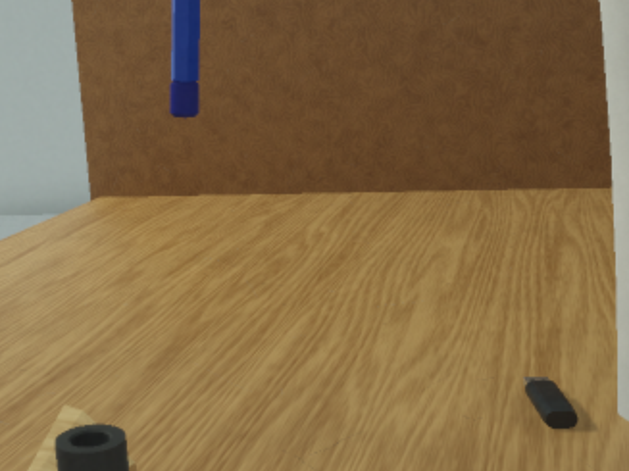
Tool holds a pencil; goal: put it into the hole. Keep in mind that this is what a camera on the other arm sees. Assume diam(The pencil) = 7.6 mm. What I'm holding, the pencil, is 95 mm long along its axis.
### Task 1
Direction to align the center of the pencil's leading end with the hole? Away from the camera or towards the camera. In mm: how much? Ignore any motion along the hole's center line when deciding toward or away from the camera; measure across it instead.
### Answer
towards, 31.8 mm
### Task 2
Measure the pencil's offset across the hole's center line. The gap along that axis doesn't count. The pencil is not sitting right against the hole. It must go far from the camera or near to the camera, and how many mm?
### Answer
Near to the camera, by 31.8 mm.
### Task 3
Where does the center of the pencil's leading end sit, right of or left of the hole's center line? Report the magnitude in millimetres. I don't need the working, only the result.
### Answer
right, 31.1 mm
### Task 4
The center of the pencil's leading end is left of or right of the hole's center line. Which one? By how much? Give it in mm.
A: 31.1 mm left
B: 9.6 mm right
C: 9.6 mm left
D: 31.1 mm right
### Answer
D
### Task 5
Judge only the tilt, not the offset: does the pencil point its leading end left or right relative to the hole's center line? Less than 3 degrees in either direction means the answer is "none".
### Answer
left
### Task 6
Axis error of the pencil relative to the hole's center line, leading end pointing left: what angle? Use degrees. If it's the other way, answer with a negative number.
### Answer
5
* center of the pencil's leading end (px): x=184, y=116
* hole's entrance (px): x=90, y=438
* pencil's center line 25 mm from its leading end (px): x=185, y=19
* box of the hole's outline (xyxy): [70, 430, 110, 446]
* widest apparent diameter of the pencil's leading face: 21 px
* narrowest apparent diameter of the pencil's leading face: 3 px
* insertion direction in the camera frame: [0.09, 0.98, 0.18]
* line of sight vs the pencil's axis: 83 degrees
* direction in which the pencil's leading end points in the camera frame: [0.00, 0.97, 0.23]
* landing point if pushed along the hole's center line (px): x=204, y=383
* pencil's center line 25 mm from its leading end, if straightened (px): x=176, y=20
